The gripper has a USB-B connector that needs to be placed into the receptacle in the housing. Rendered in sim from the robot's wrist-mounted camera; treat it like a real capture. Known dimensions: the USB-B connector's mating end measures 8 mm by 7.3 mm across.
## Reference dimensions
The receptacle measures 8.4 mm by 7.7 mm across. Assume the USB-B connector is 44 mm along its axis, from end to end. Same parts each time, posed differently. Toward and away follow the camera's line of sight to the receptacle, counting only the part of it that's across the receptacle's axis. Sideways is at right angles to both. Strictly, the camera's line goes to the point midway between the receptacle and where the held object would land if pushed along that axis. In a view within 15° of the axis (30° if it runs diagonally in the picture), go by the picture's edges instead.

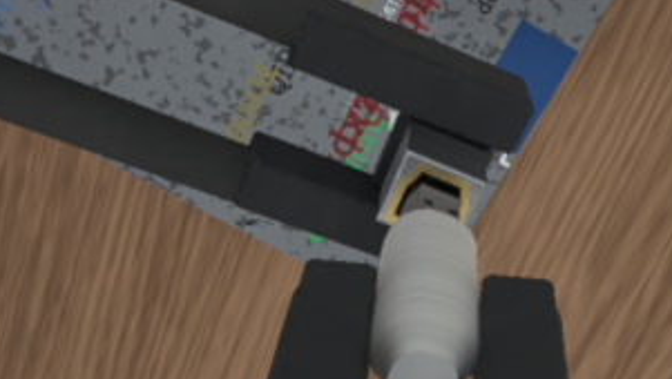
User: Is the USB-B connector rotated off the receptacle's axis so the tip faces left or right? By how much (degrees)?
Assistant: 0°

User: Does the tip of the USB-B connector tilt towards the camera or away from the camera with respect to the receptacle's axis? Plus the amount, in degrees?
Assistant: 0°

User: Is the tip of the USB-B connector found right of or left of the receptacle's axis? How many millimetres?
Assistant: 0 mm

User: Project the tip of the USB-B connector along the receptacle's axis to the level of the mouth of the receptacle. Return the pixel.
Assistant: (431, 202)

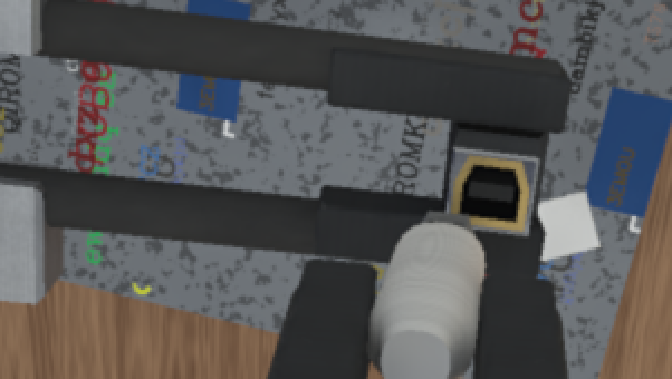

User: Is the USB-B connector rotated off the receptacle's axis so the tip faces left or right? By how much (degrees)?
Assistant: 0°

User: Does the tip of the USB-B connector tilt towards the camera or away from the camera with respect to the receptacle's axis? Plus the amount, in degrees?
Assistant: 0°

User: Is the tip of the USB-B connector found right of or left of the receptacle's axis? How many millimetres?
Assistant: Left, 5 mm

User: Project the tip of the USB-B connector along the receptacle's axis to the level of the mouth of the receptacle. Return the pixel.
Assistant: (448, 226)

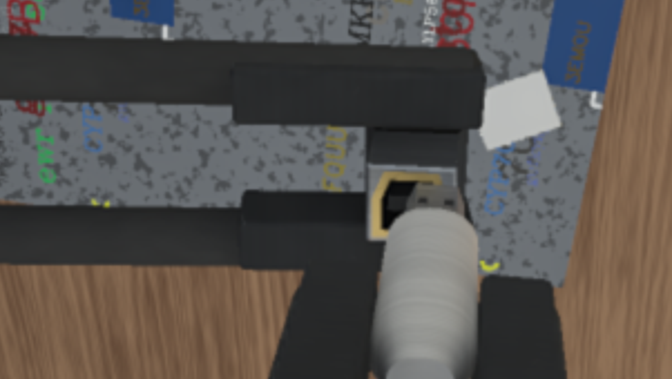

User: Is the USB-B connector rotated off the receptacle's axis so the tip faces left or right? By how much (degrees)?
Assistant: 0°

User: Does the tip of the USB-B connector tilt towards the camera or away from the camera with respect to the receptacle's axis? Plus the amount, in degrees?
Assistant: 0°

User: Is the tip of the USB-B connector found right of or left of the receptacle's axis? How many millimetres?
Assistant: Right, 3 mm

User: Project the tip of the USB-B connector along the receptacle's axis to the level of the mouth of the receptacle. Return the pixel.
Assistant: (435, 207)

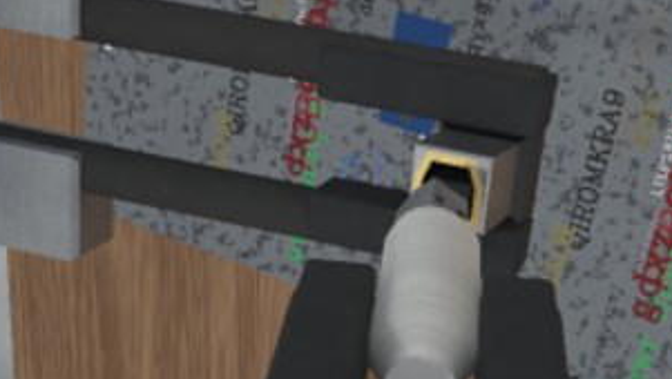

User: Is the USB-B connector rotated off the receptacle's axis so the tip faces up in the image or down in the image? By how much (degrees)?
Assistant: Up, 20°

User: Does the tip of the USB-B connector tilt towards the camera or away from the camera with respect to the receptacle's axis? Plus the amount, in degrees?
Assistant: Away, 10°

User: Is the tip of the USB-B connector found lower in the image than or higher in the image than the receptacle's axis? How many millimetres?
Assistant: Lower, 1 mm

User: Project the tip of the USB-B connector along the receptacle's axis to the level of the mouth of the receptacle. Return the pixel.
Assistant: (458, 194)

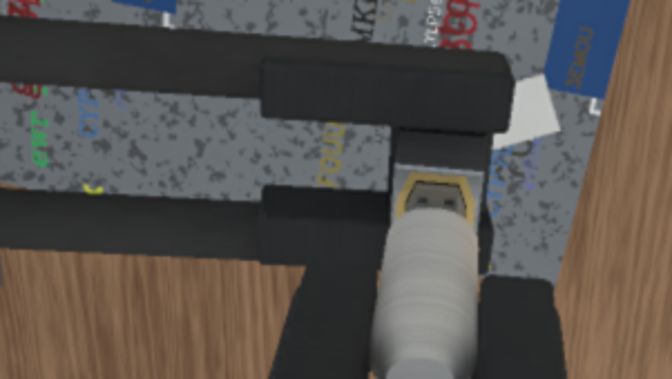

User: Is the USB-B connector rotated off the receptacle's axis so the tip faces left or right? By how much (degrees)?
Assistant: 0°

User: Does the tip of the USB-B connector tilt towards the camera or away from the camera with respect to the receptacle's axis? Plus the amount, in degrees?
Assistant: 0°

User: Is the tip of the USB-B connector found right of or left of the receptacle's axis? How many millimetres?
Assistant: 0 mm

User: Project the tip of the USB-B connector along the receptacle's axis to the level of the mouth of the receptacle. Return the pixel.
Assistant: (435, 207)

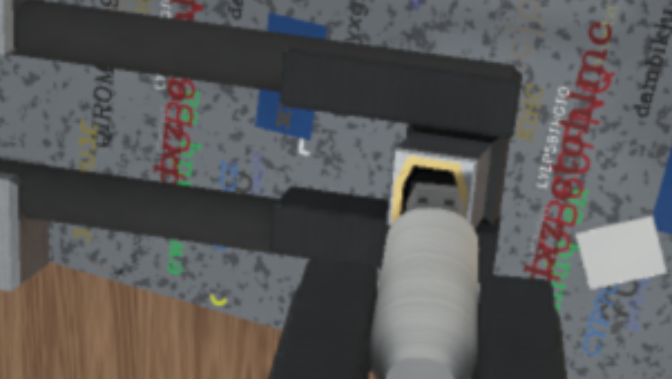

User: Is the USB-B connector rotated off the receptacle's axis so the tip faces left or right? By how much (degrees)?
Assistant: Left, 10°

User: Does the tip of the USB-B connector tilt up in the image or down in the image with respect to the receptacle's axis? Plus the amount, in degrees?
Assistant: Up, 11°

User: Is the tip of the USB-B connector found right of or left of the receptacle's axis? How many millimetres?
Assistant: Right, 2 mm

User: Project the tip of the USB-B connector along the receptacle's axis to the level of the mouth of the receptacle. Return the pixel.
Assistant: (443, 198)

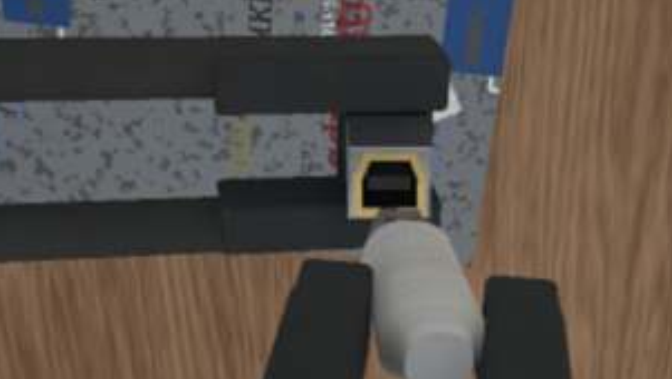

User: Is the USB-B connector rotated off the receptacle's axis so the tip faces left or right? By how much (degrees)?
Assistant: Left, 3°

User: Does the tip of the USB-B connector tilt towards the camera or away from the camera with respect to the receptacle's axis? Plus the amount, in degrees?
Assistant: Away, 8°

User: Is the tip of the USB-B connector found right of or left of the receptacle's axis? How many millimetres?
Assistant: 0 mm

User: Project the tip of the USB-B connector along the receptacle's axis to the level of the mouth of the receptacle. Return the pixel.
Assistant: (392, 196)

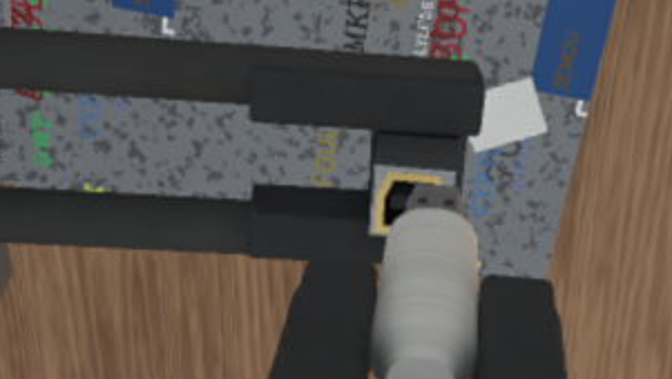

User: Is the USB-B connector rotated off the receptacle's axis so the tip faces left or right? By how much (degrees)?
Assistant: 0°

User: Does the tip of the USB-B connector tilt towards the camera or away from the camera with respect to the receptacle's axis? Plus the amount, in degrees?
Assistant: 0°

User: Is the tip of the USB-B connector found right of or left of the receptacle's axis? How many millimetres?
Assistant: Right, 3 mm

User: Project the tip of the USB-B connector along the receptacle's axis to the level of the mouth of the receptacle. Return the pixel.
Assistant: (438, 174)
